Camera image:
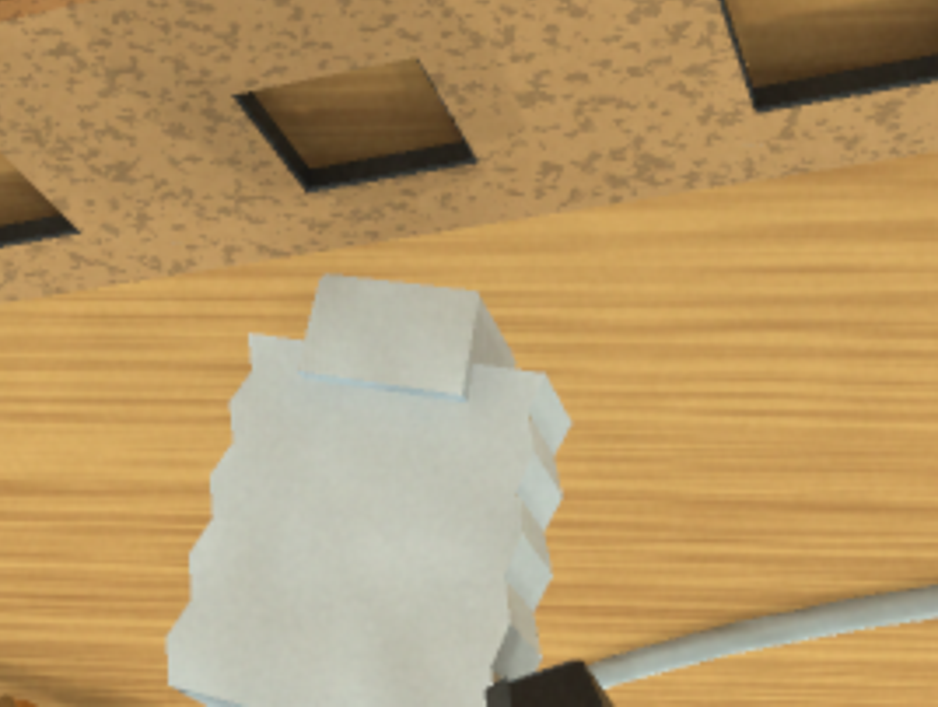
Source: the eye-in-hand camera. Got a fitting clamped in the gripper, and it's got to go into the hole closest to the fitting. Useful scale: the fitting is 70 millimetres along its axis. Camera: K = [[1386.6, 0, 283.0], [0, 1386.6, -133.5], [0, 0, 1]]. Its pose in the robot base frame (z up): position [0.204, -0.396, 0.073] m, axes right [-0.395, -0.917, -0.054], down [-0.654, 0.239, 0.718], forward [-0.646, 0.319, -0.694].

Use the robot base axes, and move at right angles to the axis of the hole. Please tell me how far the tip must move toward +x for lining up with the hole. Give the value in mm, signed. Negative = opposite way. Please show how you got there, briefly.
Move to the right ≈ -5.4 mm, along [-0.35, -0.94, 0.00]
Move away from the viewer ≈ -11.8 mm, along [-0.94, 0.35, 0.00]
x: -5.4 × -0.35 + -11.8 × -0.94 = 13.0 mm
Final answer: 13.0
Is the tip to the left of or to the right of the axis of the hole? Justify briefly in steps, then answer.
Tip at (420, 313), hole at (358, 129)
Gap along the axis ≈ 11.0 mm
Pushed straight in, it lands at (419, 202)
Its miss has a component of 60.7 px to the right
Scale that way ≈ 11.16 px/mm
Offset = 60.7 / 11.16 = 5.4 mm
Final answer: right
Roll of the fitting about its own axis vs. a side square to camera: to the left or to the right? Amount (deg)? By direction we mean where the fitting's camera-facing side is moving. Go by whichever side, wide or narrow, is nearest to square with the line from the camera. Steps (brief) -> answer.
Across its tip, its midline runs from (349, 305) to (495, 323)
Square to the camera, that would run from (346, 295) to (496, 332)
So it's rolled about 19° to the left
Final answer: left, 19 deg
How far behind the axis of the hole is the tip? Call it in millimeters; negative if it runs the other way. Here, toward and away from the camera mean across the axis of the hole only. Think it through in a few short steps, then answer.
Tip at (420, 313), hole at (358, 129)
Gap along the axis ≈ 11.0 mm
Pushed straight in, it lands at (419, 202)
Its miss has a component of 71.0 px away from the viewer
Scale that way ≈ 6.02 px/mm
Offset = 71.0 / 6.02 = 11.8 mm
Final answer: 11.8
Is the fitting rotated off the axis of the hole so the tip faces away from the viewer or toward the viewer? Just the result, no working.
toward
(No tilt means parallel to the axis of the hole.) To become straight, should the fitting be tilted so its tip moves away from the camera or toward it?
It should be tilted so its tip moves away from the camera.
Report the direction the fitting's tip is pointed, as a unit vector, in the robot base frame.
[0.04, -0.23, -0.97]
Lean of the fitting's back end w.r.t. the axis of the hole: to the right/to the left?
left
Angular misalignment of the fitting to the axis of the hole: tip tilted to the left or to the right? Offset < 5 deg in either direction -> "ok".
right
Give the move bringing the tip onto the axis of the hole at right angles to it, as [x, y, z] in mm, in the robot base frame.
[13.0, 1.0, 0.0]
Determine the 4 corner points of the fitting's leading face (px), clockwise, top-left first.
(326, 273), (477, 290), (512, 352), (371, 334)
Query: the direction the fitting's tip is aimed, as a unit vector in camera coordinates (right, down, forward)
[0.25, -0.78, 0.57]
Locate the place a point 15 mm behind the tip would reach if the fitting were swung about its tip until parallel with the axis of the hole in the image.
(423, 490)
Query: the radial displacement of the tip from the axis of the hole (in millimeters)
13.0 mm
